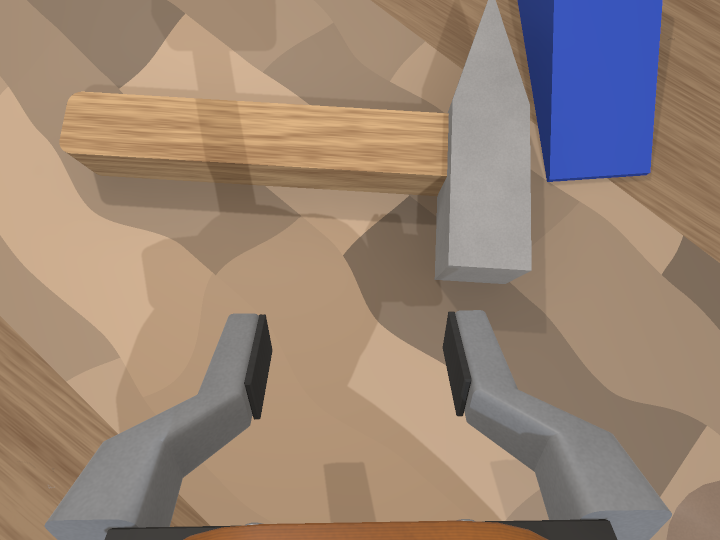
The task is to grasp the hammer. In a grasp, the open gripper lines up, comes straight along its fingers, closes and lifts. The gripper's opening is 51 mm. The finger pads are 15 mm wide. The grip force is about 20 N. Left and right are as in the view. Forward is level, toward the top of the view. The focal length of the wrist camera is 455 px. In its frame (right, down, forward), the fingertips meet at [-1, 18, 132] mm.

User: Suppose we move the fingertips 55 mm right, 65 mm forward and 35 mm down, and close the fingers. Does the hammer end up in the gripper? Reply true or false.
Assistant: true
